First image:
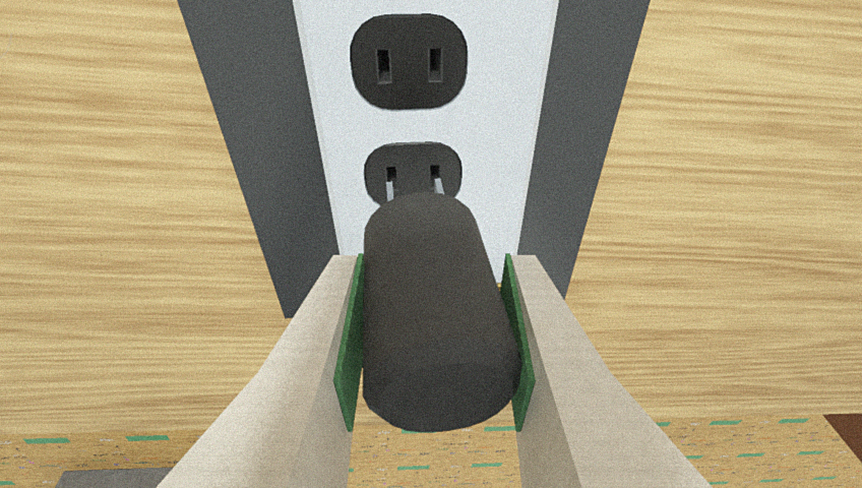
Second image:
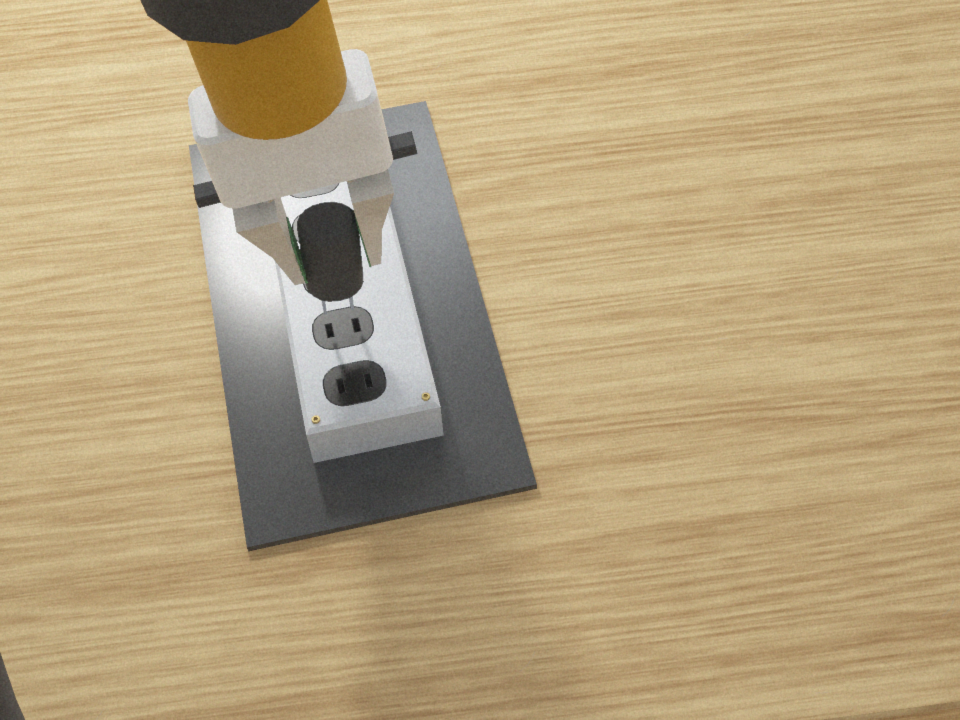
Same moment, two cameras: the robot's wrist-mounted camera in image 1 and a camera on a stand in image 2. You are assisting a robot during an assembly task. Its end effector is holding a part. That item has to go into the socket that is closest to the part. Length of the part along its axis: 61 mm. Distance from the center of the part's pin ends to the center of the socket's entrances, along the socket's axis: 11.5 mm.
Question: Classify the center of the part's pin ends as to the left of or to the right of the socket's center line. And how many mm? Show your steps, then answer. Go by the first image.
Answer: Tip at [413, 189], socket at [413, 178]
Gap along the axis ≈ 11.5 mm
Pushed straight in, it lands at [412, 167]
Its miss has a component of 0.7 px to the left
Scale that way ≈ 3.43 px/mm
Offset = 0.7 / 3.43 = 0.2 mm
Answer: Left, 0.2 mm
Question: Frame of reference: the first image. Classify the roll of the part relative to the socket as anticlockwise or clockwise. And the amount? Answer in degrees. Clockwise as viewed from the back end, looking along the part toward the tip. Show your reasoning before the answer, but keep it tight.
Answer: Across its tip, its midline runs from [387, 191] to [439, 187]
Matched to the socket, that would run from [387, 191] to [439, 187]
So it's rolled about 0°
Answer: 0°
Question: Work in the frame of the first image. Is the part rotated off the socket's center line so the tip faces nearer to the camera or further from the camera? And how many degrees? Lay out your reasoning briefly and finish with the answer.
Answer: If it were straight, the part would be seen about 33° from end-on
It's seen about 33° from end-on
Its back end leans 33 - 33 = 0°
Answer: 0°
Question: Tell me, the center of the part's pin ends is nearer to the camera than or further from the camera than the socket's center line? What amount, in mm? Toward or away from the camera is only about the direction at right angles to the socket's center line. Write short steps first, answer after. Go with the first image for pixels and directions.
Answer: The first image: tip at [413, 189], socket at [413, 178]
The second image: tip at [338, 307], socket at [342, 327]
Let g be the gap along the axis, d the offset away from the first image's camera, and s the offset to the right in the first image
s ≈ -0.2 mm
In the first image it looks 3.0 mm out along the axis: 0.52 g + 0.85 d = 3.0
In the second image it looks 9.7 mm out along the axis: 0.6 g - 0.8 d + 0.04 s = 9.7
Solving: g = 11.5 mm, d = -3.5 mm
Answer: Nearer, 3.5 mm
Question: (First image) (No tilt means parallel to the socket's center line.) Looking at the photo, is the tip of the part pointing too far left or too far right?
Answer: It's pointing too far left.
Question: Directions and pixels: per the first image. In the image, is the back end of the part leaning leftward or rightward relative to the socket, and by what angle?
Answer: Rightward, 3°
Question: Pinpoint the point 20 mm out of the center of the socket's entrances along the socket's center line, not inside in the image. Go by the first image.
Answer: [416, 218]
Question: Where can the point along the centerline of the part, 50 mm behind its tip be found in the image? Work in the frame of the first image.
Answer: [437, 341]
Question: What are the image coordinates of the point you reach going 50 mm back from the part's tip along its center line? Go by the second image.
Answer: [329, 237]
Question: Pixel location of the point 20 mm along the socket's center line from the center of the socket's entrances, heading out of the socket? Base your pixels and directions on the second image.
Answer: [337, 302]
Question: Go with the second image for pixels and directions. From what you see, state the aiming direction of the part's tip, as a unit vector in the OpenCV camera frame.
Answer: [-0.01, 0.58, 0.82]
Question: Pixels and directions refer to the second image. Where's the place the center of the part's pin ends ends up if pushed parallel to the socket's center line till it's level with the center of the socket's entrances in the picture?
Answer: [340, 322]
